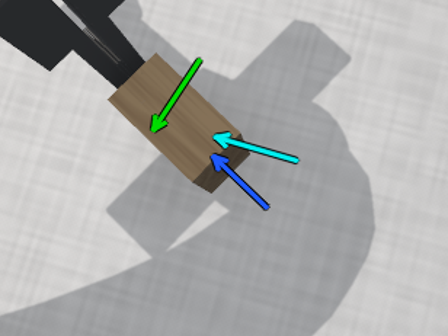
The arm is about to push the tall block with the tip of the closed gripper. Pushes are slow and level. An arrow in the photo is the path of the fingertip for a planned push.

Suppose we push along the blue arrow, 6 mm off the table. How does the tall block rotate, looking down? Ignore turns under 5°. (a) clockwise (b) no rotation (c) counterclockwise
b
